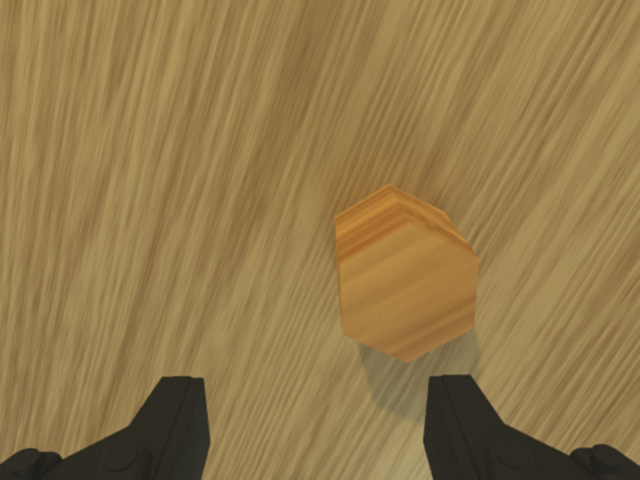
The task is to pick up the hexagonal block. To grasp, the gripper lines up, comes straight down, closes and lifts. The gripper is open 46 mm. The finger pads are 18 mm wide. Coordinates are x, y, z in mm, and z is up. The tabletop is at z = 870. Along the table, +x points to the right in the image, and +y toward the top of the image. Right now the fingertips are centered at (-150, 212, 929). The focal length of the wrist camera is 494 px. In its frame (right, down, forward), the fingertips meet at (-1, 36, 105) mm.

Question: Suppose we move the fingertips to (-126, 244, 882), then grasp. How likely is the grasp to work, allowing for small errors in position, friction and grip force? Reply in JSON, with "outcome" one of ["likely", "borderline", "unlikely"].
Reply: {"outcome": "borderline"}

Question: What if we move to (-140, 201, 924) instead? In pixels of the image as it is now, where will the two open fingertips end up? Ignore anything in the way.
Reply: (259, 432) and (460, 431)

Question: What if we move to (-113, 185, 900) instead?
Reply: (366, 415) and (526, 414)

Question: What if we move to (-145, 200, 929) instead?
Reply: (238, 455) and (446, 453)

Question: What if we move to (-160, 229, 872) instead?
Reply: (208, 237) and (358, 236)

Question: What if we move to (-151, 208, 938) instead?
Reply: (196, 457) and (429, 456)

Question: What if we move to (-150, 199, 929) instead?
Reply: (212, 458) and (420, 456)
